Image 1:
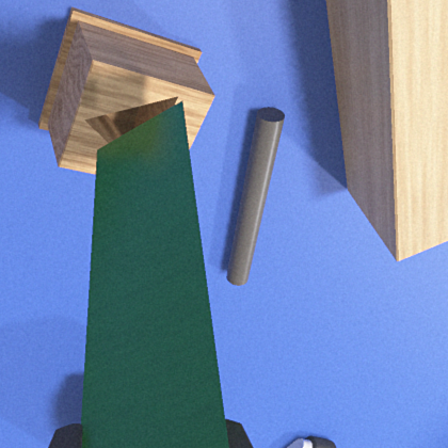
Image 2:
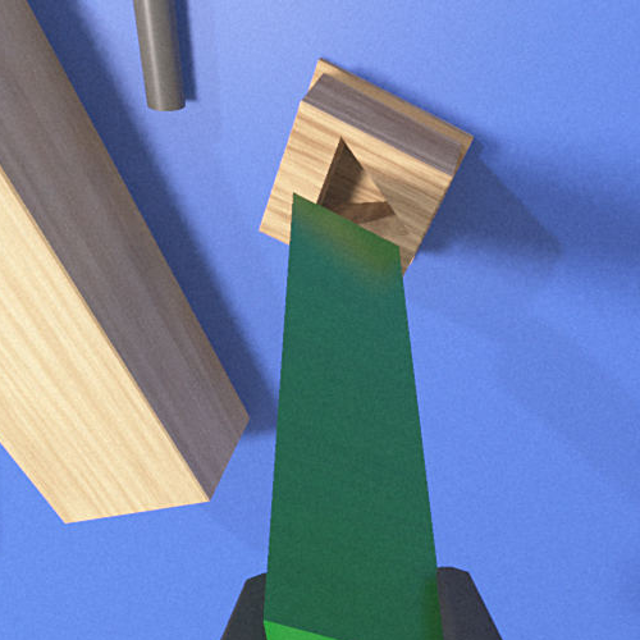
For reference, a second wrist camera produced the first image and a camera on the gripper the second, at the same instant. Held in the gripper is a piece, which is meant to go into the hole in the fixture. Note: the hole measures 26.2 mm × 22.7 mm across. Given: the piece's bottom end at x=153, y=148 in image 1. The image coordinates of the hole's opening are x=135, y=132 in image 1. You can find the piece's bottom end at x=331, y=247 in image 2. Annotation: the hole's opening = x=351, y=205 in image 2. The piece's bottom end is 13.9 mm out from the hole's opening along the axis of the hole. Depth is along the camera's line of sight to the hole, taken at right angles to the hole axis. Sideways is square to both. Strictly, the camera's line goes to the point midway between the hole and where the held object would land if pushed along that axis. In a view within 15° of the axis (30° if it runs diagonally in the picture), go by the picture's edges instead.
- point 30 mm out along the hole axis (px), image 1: x=162, y=199
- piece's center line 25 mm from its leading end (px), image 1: x=156, y=203
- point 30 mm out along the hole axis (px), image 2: x=322, y=265
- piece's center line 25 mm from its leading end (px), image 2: x=331, y=313
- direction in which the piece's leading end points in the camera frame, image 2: [-0.04, -0.73, 0.68]
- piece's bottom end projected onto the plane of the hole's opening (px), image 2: x=344, y=221
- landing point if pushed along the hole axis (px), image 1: x=141, y=119
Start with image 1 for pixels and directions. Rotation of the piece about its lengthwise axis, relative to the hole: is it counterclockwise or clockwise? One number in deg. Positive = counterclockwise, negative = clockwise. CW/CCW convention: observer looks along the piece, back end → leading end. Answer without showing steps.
+22.7
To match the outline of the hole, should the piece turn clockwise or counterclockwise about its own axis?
clockwise
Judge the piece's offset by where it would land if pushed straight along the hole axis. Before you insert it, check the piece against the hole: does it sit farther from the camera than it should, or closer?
Closer
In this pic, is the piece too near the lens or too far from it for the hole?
Too near
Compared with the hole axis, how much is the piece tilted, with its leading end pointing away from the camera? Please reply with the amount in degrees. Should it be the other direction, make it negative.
+8.2
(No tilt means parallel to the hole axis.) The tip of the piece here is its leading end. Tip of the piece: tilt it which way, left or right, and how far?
9.8° to the left
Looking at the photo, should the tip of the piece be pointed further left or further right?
It should be pointed further left.
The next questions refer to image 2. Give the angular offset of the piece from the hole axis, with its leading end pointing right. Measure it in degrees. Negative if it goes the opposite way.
-12.7
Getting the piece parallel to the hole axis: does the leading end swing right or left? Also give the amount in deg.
12.7° right
